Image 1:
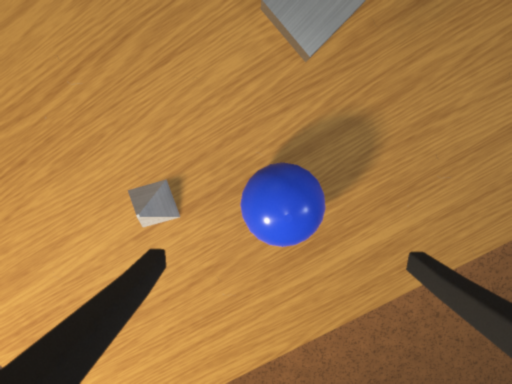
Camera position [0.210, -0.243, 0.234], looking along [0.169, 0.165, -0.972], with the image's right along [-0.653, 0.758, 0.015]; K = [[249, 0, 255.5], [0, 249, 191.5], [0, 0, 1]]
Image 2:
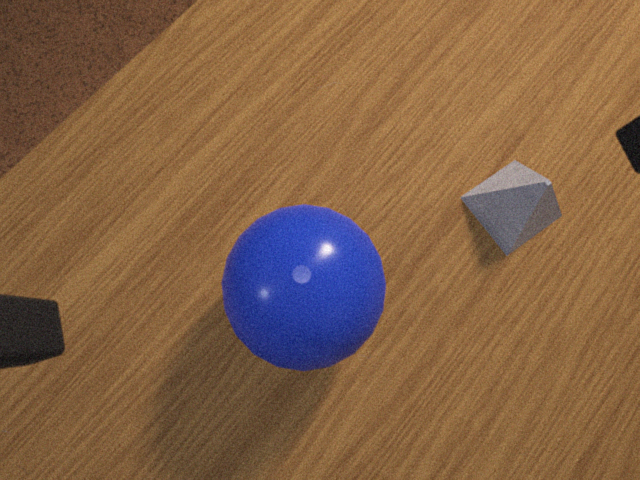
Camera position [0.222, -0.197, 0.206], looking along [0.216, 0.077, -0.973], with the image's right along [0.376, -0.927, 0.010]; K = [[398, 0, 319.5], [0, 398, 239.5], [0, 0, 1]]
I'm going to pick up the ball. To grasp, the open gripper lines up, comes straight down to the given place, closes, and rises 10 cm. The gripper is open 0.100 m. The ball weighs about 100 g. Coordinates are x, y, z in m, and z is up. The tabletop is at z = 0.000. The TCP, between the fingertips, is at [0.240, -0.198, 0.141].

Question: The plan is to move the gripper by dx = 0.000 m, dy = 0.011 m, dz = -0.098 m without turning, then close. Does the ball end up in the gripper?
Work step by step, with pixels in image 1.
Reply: Open fingertips: [218, 206] and [342, 207]
Their height above the table: 0.043 m
Way in: clear.
The fingers overlap it by 0.026 m from their tips.
Width at the pads: 0.066 m
Once gripped, the pads press on it about 10° from head-on.
Weight: about 100 g
Center of mass: [282, 204], 0.002 m horizontally from the middle of where it's gripped
The pads can hold that.
Answer: Yes
